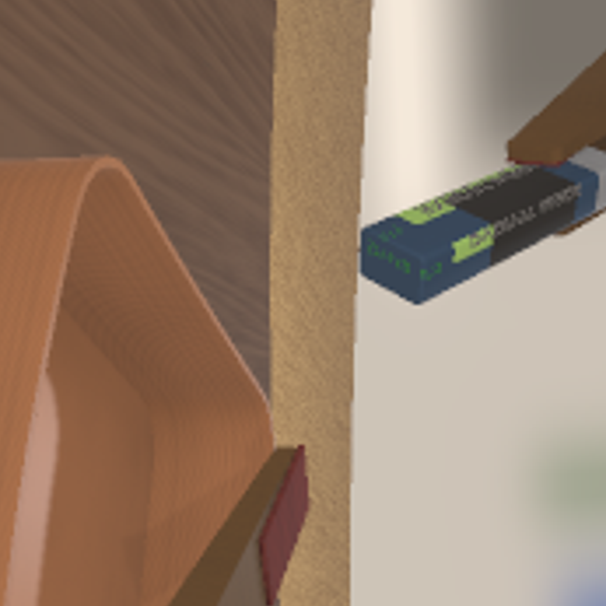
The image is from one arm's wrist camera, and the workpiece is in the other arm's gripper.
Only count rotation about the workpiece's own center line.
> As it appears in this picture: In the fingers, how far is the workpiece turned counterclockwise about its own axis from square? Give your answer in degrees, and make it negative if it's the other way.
-12
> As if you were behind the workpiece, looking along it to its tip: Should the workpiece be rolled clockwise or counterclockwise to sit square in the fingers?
Clockwise
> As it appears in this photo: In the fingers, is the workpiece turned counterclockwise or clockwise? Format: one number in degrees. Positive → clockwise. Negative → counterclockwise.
12
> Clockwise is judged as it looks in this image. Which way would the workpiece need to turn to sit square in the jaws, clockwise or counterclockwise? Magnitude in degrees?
12 degrees counterclockwise
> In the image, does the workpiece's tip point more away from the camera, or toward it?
Toward
